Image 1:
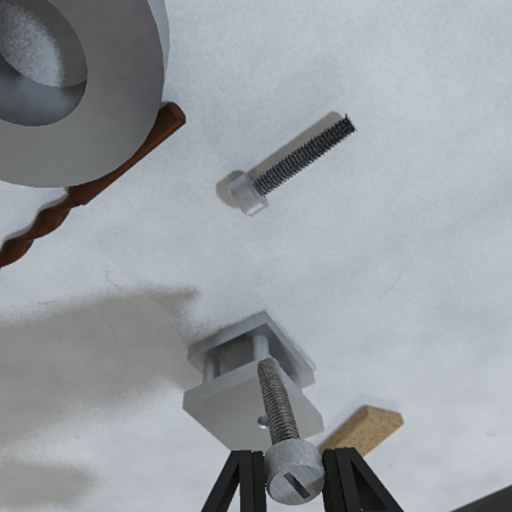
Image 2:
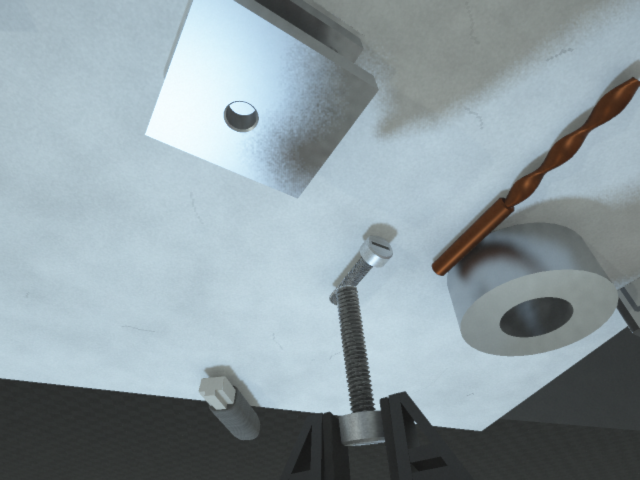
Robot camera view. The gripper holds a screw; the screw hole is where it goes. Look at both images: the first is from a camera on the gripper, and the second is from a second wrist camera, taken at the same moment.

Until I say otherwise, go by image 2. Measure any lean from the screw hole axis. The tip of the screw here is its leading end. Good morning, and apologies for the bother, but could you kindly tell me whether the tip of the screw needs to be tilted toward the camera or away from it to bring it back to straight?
Away
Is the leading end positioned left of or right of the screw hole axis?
right
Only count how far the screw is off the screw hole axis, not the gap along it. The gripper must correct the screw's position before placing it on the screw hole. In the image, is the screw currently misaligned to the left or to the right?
To the right
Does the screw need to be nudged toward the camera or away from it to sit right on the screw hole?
Toward it
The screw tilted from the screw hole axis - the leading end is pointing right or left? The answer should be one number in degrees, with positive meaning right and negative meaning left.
-1
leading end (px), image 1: [267, 366]
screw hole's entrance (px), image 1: [267, 421]
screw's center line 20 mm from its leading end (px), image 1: [284, 435]
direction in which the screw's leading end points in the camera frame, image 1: [-0.10, -0.39, 0.91]
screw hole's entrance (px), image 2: [241, 117]
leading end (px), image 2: [346, 289]
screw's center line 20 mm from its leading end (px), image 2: [359, 383]
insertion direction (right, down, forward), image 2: [-0.07, -0.73, 0.68]
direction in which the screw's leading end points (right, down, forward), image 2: [-0.10, -0.86, 0.51]
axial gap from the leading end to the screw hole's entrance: 14.3 mm
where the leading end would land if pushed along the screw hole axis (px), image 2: [339, 242]
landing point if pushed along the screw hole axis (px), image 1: [263, 320]
